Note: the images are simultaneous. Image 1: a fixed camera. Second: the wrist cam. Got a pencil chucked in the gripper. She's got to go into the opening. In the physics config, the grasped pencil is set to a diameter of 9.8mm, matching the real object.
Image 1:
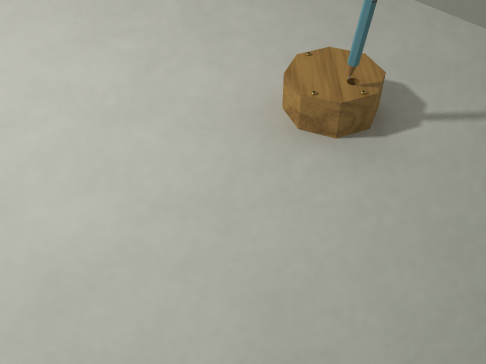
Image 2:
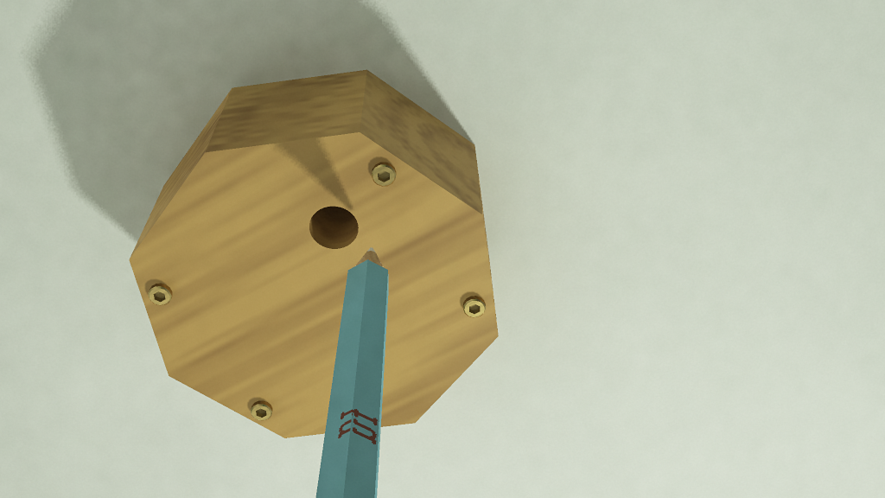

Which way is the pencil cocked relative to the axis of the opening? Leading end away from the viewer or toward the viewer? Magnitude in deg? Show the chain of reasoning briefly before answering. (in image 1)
If it were straight, the pencil would be seen about 57° from end-on
It's seen about 55° from end-on
Its tail end leans 57 - 55 = 2° toward the viewer, so its leading end points away from the viewer
Final answer: away, 2°

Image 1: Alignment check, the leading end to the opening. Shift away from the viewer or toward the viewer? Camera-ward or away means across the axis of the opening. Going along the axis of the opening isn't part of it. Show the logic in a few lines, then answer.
Image 1: leading end at (348, 79), opening at (353, 81)
Image 2: leading end at (371, 249), opening at (333, 227)
Let g be the gap along the axis, d the offset away from image 1's camera, and s the offset to the right in image 1
s ≈ -4.3 mm
In image 1 it looks 1.6 mm out along the axis: 0.84 g + 0.55 d = 1.6
In image 2 it looks 9.1 mm across the axis (right is positive): -0.88 d - 0.47 s = 9.1
Solving: g = 7.2 mm, d = -8.0 mm
Final answer: away

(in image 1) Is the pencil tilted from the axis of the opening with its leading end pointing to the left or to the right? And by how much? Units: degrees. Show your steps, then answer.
Leading end at (348, 79)
50 mm back along its center line: (363, 26)
If it were straight, that would be at (356, 24)
The difference has a component of 6.7 px to the right
At about 1.31 px/mm, that's 6.7 / 1.31 = 5.1 mm
Its tail end leans asin(5.1 / 50) = 6° that way, so its leading end points to the left
Final answer: left, 6°
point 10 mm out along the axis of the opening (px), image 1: (354, 71)
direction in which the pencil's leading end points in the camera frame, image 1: [-0.07, 0.66, 0.75]
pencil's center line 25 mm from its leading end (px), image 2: (366, 300)
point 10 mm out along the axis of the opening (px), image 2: (330, 249)
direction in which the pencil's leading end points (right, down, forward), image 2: [-0.02, -0.41, 0.91]
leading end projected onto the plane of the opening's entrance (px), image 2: (372, 233)
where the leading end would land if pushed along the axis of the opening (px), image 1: (347, 86)

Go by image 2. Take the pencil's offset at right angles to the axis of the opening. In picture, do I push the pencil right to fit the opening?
No

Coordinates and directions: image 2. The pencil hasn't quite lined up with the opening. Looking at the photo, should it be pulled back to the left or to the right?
It should be pulled back to the left.
